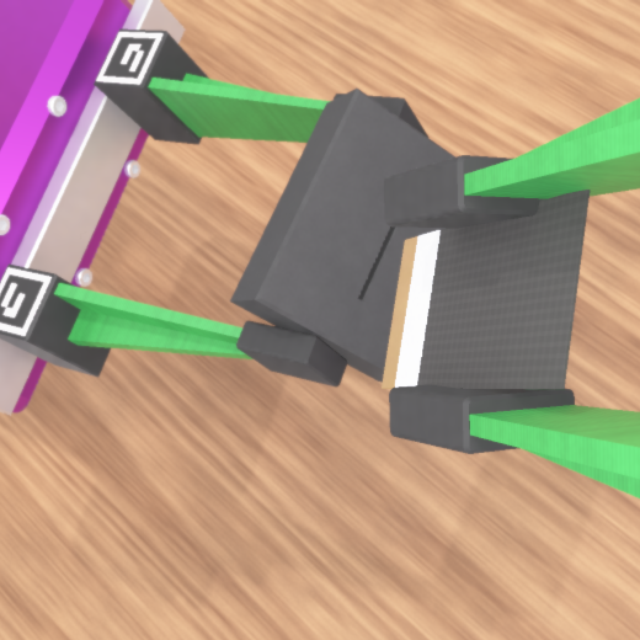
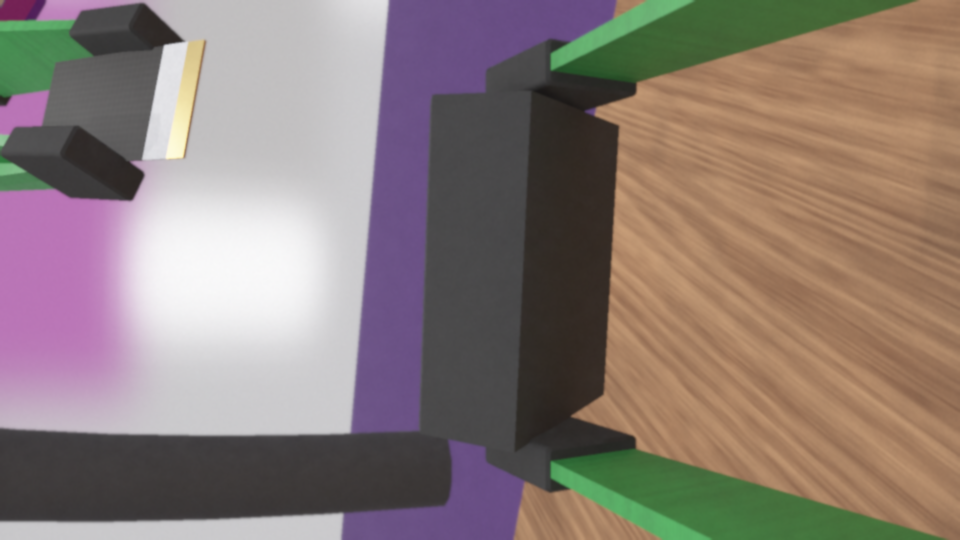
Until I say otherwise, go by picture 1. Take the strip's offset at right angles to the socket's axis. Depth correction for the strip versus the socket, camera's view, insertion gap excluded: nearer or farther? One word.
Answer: farther

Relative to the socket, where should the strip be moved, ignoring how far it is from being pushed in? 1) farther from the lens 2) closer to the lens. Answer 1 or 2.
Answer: 1

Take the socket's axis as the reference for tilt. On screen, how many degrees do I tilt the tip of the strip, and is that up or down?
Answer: 3.5°, up

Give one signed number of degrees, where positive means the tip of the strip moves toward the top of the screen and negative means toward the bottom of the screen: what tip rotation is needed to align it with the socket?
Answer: 3.5

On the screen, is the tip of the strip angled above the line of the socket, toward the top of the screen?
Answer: No

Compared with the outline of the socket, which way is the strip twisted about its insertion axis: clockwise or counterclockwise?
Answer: It's twisted counterclockwise.

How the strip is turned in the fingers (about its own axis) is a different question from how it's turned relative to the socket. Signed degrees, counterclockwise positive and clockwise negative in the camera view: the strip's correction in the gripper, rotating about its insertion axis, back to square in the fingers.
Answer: 13.7°

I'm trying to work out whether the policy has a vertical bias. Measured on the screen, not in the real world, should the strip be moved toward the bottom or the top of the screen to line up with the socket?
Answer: Top

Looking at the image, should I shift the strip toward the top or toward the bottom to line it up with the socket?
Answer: Shift it toward the top of the image.

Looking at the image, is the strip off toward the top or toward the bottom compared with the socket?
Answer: It's off toward the bottom of the image.
